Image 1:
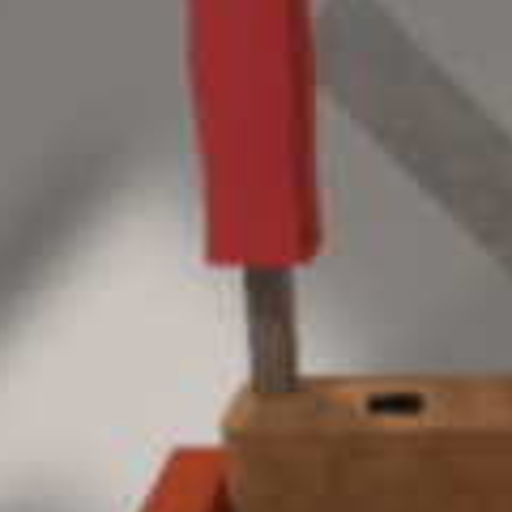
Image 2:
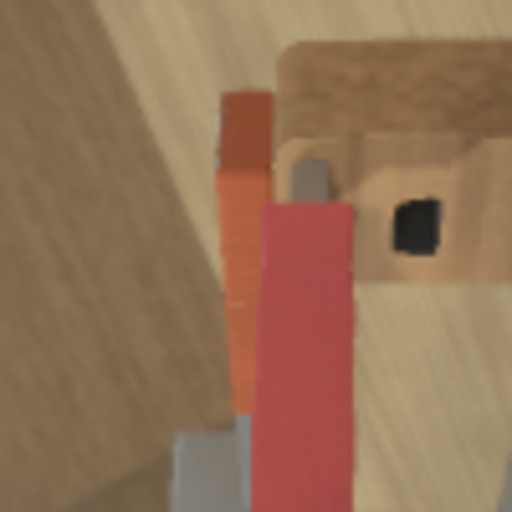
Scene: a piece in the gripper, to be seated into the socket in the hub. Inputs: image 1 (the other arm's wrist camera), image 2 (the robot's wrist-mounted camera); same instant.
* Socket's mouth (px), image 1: (395, 403)
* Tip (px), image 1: (275, 386)
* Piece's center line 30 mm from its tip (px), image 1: (252, 13)
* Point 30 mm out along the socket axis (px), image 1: (392, 9)
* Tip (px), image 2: (308, 184)
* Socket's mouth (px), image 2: (416, 227)
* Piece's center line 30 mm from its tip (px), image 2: (303, 406)
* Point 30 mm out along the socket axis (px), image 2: (427, 447)
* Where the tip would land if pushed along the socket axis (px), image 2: (308, 183)
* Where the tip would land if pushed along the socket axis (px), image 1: (276, 388)
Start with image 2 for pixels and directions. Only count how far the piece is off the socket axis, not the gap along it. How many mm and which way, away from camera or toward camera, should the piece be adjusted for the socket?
5.9 mm away from the camera.
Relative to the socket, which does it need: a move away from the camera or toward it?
away
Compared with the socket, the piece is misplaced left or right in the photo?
Left
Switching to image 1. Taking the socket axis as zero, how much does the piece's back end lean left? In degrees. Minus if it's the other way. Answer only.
0
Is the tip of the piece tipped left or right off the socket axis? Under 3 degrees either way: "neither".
neither
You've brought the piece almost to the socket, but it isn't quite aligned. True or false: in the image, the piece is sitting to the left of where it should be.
True
